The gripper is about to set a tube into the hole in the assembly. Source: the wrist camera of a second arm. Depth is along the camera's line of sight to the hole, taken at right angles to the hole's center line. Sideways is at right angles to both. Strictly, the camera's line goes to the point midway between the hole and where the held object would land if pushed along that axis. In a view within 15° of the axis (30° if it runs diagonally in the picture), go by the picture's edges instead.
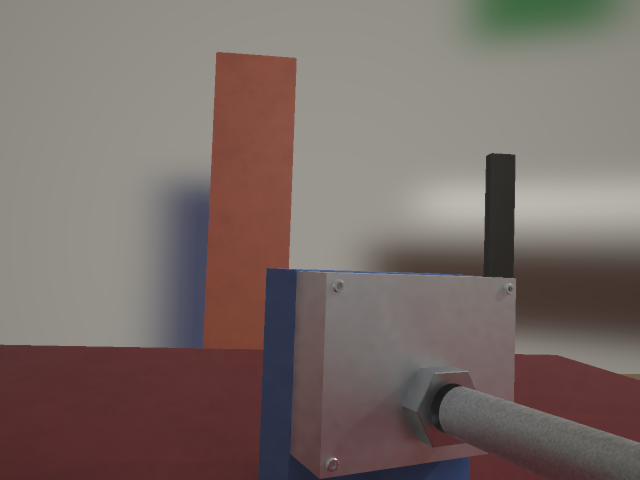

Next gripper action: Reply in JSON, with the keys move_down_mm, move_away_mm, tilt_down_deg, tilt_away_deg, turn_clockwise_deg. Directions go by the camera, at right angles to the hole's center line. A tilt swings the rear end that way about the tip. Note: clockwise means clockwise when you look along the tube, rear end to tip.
{"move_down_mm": 0.0, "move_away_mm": 0.0, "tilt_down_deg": 0, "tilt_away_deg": 0, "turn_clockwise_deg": 0}
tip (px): [459, 411]
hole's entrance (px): [451, 408]
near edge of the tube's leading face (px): [440, 404]
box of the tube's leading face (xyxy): [439, 386, 478, 437]
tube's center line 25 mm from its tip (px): [500, 427]
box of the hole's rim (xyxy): [430, 383, 470, 434]
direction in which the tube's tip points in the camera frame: [-0.43, 0.03, 0.90]
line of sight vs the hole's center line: 41.2°
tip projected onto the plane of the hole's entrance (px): [451, 408]
